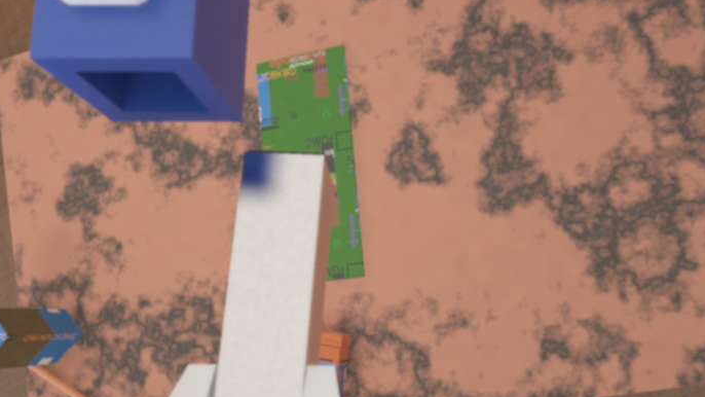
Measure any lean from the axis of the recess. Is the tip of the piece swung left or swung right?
It's swung right.
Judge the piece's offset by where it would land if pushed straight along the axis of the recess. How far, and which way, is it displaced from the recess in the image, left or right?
24.7 mm right
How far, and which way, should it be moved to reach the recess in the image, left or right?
24.7 mm left
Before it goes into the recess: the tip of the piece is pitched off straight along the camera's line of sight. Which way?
Away from the lens
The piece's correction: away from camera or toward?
Toward the camera.
